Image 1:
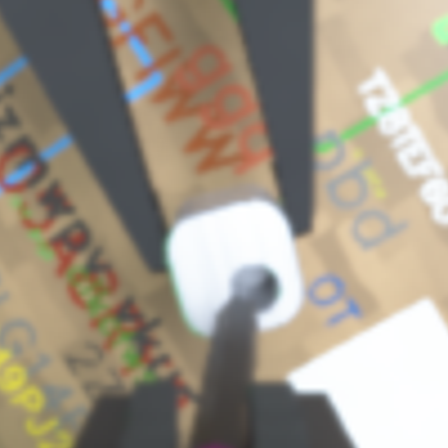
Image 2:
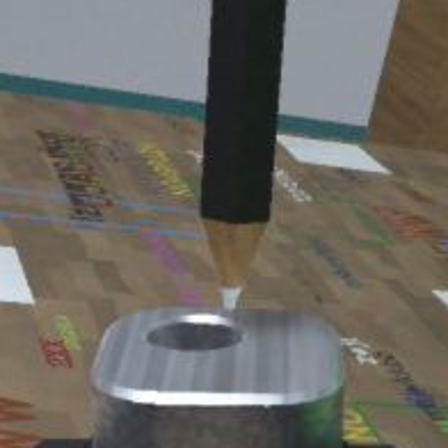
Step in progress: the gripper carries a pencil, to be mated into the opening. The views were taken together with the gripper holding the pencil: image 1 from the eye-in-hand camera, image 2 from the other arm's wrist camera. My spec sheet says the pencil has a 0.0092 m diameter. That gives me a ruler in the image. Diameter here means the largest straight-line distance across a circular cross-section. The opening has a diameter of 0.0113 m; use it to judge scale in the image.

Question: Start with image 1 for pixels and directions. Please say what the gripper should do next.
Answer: Swing the pencil's rear end 3.4 deg to the right, pivoting on its leading end. Shift the pencil 3 mm to the right and 2 mm toward the top of the picture. Then push it straight in.
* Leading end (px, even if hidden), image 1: (240, 302)
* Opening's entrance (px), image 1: (255, 289)
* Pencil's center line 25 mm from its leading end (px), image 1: (236, 331)
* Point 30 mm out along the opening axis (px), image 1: (261, 321)
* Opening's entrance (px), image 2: (194, 332)
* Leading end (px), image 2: (229, 308)
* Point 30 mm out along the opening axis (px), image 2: (193, 73)
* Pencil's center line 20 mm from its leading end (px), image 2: (240, 140)
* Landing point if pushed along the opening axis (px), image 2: (228, 328)
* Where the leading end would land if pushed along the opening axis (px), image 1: (239, 300)
